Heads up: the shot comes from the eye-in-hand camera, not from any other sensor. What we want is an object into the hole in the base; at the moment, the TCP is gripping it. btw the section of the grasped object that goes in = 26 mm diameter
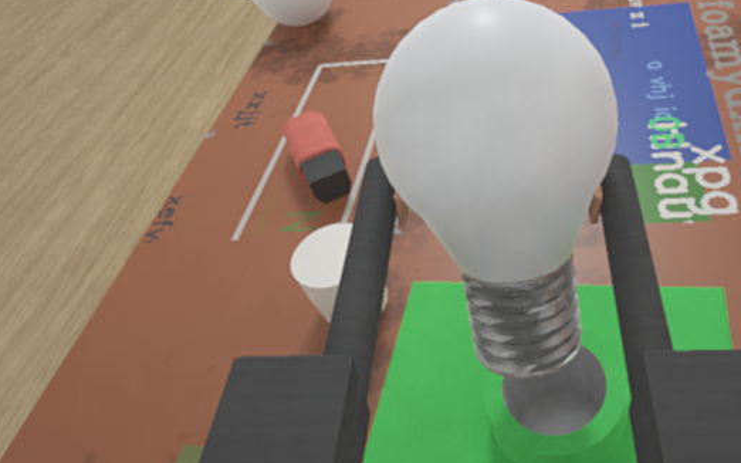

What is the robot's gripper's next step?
Swing the object's back end 19.8° nearer to the camera, pivoting on its lower end. Shift the object 4.3 mm to the right and 2.0 mm nearer to the camera. Then slide it straight in.
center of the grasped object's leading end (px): (528, 344)
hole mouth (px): (553, 384)
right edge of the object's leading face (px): (577, 337)
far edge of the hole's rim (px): (545, 339)
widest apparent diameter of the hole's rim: 105 px
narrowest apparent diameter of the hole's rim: 96 px
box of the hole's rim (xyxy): [501, 338, 606, 435]
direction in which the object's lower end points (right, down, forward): [0.13, 0.91, 0.40]
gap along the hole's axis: 16.5 mm
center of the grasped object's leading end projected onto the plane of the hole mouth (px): (535, 379)
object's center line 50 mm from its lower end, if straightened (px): (499, 197)
